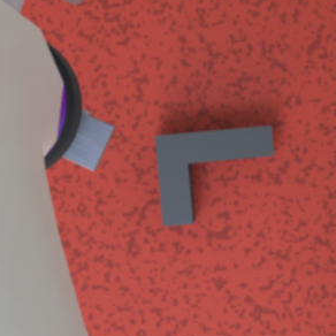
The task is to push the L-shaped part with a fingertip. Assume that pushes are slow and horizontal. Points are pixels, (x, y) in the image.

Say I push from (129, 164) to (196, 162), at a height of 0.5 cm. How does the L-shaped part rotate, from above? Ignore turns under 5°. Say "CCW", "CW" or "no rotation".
no rotation
